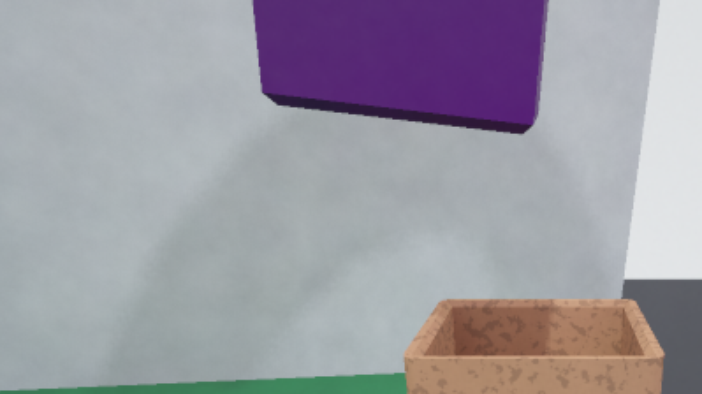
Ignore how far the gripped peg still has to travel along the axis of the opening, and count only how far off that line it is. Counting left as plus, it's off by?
15.2 mm
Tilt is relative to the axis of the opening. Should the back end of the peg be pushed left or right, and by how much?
Left, 6°
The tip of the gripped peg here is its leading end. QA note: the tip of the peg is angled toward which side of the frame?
Left
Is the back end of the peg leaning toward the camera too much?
Yes
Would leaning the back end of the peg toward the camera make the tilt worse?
Yes
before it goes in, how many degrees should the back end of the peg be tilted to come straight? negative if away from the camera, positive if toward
-5°
